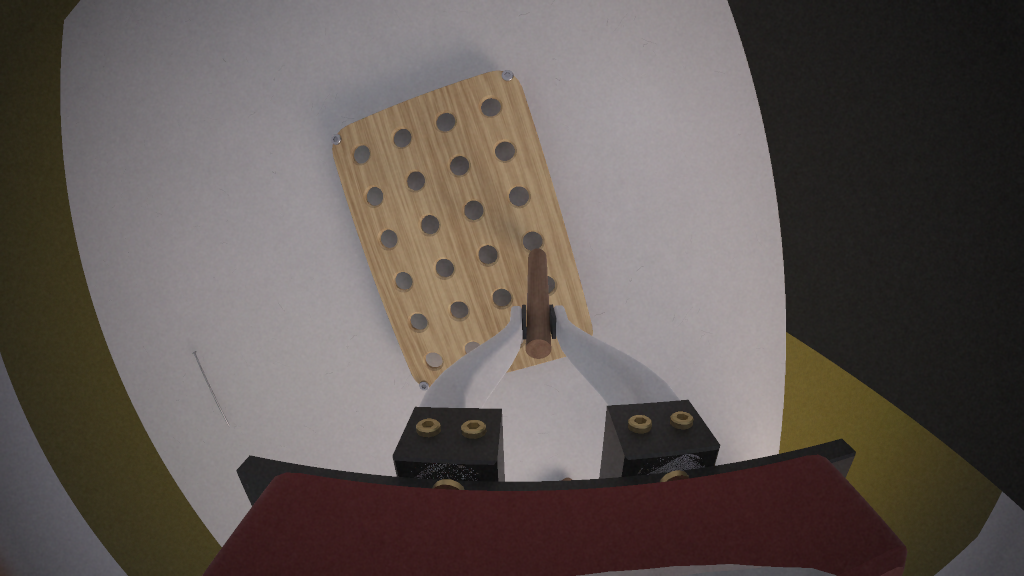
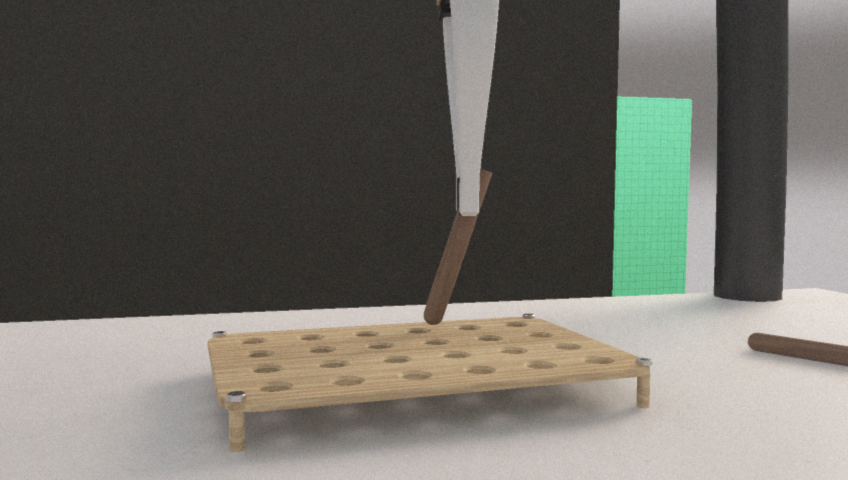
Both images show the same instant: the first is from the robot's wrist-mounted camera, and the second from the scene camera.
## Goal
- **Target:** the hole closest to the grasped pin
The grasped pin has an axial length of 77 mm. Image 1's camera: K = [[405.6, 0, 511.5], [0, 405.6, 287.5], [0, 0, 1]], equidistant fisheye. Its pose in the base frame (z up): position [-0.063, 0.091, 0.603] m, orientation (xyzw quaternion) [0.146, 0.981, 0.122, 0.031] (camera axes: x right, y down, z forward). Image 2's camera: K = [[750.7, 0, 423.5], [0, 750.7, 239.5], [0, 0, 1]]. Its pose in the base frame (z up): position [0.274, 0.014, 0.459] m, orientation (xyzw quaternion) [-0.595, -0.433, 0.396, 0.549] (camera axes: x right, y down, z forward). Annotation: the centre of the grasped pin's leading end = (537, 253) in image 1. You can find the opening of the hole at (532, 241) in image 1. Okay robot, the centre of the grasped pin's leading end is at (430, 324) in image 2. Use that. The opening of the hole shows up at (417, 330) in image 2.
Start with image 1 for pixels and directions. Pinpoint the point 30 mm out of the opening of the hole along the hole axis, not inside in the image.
(534, 250)
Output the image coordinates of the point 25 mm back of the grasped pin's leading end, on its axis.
(537, 277)
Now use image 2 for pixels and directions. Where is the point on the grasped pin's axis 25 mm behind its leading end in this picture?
(446, 275)
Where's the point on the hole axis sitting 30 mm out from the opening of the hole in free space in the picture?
(418, 267)
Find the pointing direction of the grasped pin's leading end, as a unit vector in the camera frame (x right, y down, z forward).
[-0.31, 0.94, 0.10]
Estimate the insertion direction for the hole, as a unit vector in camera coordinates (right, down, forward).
[0.00, 1.00, 0.08]
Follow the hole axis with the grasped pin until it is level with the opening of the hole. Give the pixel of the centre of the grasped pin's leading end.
(430, 329)
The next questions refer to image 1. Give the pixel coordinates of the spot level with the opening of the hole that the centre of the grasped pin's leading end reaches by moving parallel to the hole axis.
(537, 252)
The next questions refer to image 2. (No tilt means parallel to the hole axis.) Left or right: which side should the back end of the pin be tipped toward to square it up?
Left
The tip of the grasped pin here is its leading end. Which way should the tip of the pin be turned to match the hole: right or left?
Right
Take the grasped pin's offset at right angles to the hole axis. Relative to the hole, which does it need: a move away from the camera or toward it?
toward
